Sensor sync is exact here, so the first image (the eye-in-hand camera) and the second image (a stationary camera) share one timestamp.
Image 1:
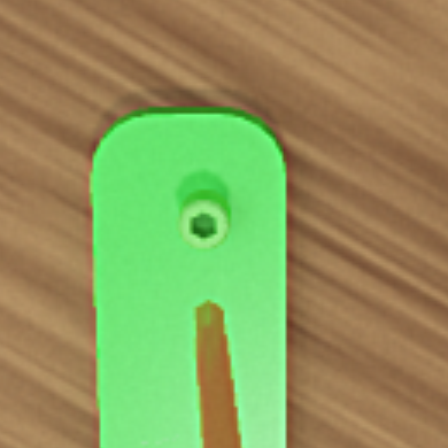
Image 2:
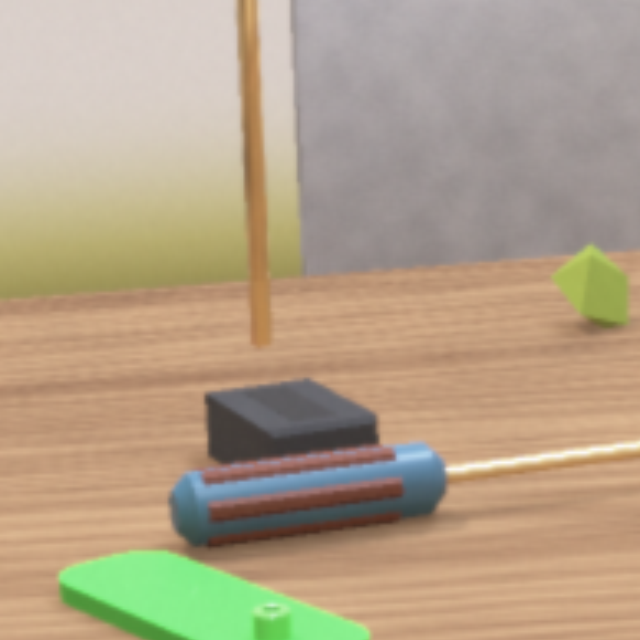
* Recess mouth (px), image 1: [203, 226]
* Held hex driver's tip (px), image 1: [208, 314]
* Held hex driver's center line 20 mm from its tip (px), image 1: [214, 371]
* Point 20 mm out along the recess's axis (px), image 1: [197, 281]
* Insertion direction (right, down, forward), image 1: [0.00, -0.30, 0.95]
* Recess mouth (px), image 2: [271, 608]
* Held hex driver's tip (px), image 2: [262, 344]
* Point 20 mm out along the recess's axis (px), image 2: [264, 484]
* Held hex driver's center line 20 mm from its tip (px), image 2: [256, 210]
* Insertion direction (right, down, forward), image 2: [0.08, 0.94, 0.34]
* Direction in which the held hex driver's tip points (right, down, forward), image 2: [0.08, 0.89, 0.45]
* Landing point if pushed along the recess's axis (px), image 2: [276, 618]
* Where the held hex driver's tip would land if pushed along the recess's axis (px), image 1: [221, 191]
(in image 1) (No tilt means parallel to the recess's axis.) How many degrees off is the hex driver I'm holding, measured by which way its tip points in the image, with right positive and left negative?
-2.7°
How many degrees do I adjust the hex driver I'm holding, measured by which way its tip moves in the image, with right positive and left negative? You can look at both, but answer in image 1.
2.7°
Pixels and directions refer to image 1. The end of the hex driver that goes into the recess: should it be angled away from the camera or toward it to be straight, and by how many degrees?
Toward the camera, 5.9°
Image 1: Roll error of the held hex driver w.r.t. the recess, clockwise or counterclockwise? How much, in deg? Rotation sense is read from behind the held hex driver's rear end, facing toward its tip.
Can't tell exactly from this view: somewhere between 6.0 degrees clockwise and 26.0 degrees counterclockwise. A closer look or another angle would help.
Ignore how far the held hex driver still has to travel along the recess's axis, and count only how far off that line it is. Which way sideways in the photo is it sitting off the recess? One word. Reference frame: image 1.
right
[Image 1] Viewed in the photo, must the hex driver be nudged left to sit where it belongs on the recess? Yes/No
Yes
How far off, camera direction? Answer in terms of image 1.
4.5 mm too close to the camera.
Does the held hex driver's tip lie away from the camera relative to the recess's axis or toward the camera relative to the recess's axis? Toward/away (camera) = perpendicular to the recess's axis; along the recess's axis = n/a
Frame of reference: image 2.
Toward
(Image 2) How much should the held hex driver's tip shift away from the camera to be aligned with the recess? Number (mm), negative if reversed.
4.7
